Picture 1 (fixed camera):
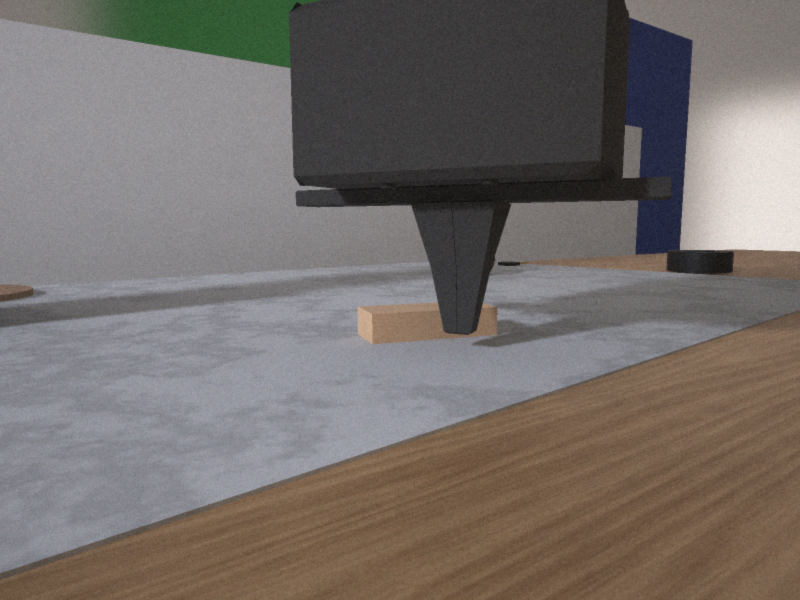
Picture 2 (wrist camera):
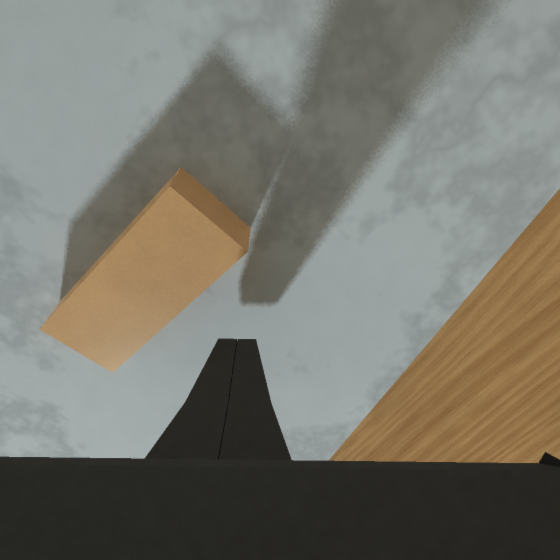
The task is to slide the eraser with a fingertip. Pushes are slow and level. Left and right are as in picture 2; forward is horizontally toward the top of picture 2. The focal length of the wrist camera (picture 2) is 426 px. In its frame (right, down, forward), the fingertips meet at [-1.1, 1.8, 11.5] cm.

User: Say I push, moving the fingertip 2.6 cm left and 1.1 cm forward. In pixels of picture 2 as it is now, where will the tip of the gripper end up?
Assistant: [134, 315]

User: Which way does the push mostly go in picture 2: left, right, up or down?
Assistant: left

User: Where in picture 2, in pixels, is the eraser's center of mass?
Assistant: [143, 279]

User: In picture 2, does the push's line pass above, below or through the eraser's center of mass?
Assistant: Below it

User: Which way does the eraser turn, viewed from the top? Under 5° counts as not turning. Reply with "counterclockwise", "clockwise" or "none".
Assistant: clockwise

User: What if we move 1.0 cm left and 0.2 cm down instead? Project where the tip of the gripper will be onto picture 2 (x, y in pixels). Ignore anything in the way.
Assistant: [200, 342]

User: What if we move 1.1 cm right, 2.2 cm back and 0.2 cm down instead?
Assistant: [279, 395]
